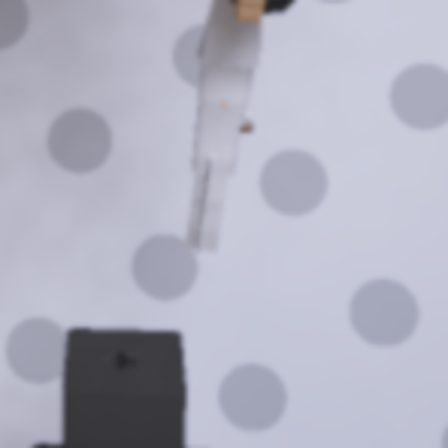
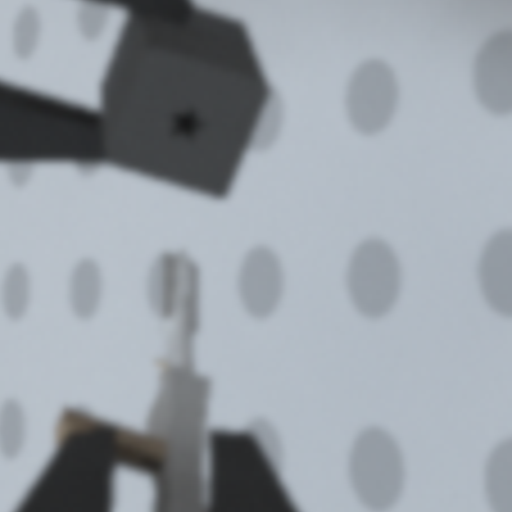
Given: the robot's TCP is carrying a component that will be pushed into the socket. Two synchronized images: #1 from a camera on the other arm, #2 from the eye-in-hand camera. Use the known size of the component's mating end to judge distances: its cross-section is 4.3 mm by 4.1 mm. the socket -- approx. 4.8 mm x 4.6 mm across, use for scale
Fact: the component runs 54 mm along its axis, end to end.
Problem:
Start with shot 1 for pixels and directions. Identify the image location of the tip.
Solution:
x=202, y=247
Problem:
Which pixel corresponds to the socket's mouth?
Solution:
x=124, y=359
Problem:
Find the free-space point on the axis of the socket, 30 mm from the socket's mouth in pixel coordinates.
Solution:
x=126, y=159
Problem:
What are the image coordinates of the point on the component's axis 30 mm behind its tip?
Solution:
x=232, y=33
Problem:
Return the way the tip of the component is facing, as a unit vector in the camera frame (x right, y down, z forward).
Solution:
[-0.05, 0.91, 0.42]
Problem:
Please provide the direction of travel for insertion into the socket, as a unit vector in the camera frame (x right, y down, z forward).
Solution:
[0.03, 0.93, 0.36]
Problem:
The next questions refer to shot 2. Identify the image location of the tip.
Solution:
x=178, y=262
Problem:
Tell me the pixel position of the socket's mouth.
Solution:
x=187, y=125
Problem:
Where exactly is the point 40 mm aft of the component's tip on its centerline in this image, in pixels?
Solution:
x=178, y=487
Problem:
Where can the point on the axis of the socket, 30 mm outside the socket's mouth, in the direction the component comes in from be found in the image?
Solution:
x=213, y=234
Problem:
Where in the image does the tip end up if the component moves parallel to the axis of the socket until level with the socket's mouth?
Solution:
x=166, y=197
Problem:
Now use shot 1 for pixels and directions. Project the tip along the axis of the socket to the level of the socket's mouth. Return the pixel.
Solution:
x=198, y=358
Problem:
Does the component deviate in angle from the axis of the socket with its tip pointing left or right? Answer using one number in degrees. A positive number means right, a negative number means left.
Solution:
-5
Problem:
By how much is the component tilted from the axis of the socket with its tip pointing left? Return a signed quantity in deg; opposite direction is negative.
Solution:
+5
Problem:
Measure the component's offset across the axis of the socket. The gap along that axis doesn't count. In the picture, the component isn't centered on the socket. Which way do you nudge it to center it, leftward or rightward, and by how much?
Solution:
Leftward, 10.1 mm
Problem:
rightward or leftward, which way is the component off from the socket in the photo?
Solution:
rightward
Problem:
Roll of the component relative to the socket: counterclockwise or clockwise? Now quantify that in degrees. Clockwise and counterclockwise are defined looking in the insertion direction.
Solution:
Unclear from this view: probably between 15° clockwise and 16° counterclockwise. A closer look or another angle would help.
